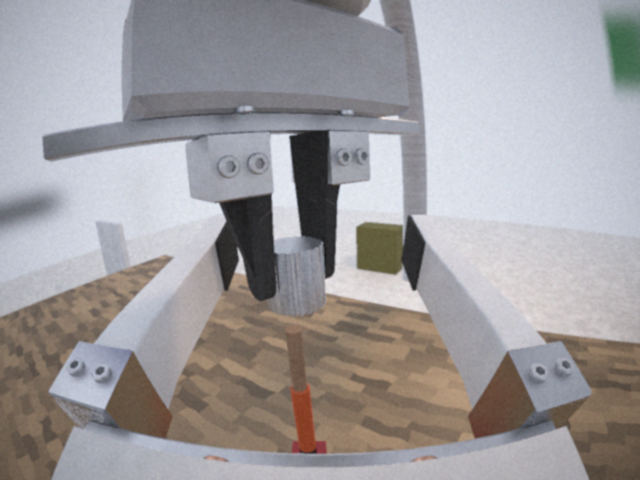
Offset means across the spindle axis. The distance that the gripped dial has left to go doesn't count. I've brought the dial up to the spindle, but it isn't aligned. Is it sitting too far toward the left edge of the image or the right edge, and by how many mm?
The right edge, 2.4 mm
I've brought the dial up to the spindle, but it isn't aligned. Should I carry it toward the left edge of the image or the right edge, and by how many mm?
The left edge, 2.4 mm
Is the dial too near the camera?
Yes
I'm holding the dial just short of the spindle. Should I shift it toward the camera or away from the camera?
I should shift it away from the camera.
